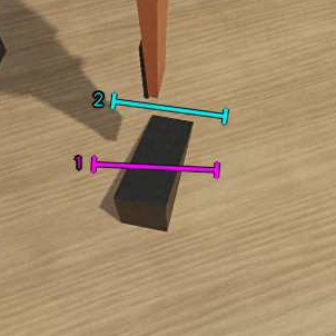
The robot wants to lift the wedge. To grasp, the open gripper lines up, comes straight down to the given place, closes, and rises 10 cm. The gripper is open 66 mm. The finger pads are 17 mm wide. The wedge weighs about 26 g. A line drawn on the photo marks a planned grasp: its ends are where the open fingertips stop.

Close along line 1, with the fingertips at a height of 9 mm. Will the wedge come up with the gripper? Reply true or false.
true
